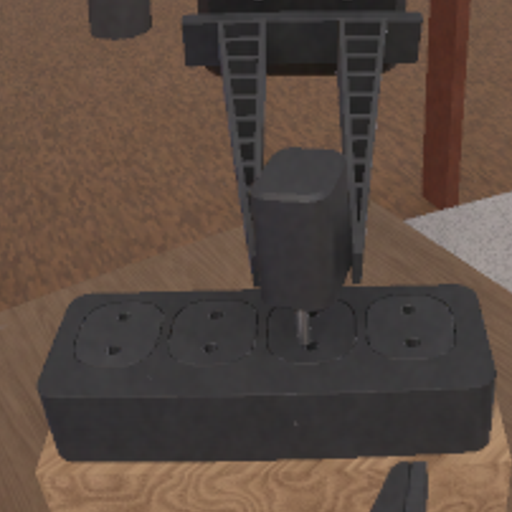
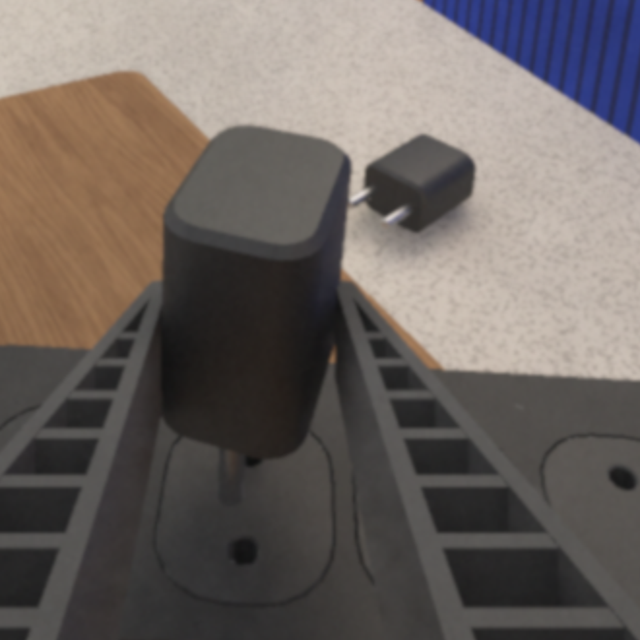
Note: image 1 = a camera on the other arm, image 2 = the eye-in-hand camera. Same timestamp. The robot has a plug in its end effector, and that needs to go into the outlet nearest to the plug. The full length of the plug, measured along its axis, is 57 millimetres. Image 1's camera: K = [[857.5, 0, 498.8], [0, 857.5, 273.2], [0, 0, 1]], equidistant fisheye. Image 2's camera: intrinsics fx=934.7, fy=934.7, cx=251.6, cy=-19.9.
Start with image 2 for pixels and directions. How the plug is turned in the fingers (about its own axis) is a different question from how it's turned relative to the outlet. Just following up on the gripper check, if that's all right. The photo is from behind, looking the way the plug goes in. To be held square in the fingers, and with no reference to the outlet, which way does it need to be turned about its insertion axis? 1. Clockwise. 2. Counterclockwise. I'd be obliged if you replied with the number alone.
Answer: 2

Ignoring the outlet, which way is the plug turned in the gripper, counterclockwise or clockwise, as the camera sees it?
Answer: It's turned clockwise in the gripper.

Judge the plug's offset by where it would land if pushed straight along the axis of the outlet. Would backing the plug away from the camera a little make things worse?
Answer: Yes

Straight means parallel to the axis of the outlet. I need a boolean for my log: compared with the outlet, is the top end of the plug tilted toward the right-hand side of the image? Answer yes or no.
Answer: yes

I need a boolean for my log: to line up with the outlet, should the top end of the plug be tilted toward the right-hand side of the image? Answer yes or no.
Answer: no

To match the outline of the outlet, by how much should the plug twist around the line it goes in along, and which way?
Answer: Anticlockwise, 13°.

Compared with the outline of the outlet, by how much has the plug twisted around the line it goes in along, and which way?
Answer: Clockwise, 13°.

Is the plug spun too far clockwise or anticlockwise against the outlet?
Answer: clockwise
